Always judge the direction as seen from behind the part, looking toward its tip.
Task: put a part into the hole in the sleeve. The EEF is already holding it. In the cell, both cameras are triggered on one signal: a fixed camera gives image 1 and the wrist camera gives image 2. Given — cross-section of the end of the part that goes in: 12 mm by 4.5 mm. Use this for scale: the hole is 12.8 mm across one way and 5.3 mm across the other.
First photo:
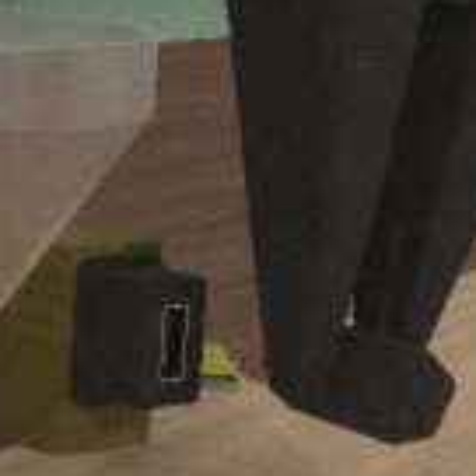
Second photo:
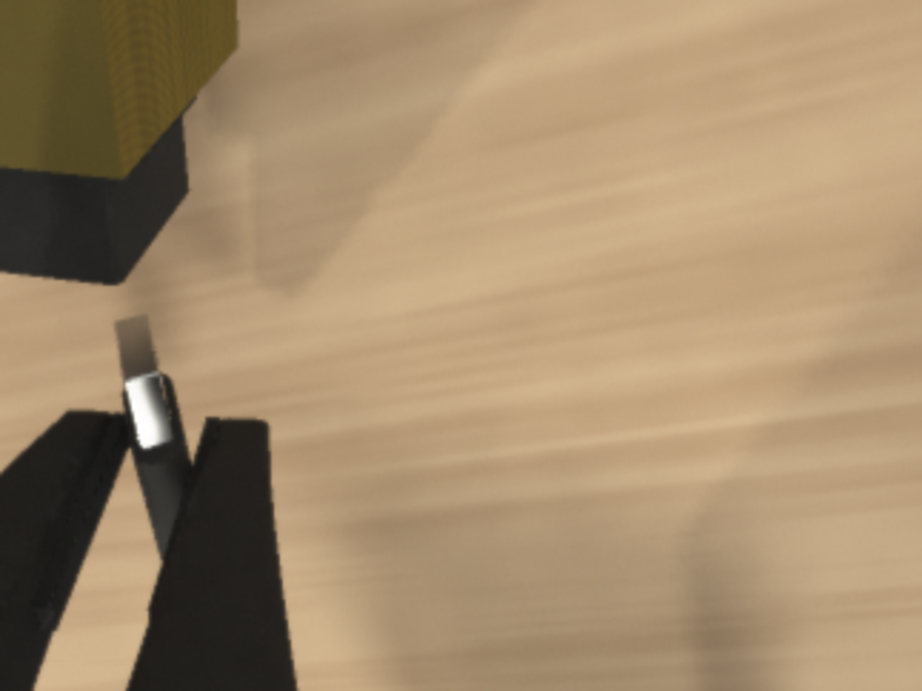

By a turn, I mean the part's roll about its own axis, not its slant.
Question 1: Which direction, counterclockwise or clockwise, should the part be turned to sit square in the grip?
counterclockwise
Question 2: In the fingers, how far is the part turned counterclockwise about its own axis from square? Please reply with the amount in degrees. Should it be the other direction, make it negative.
-22
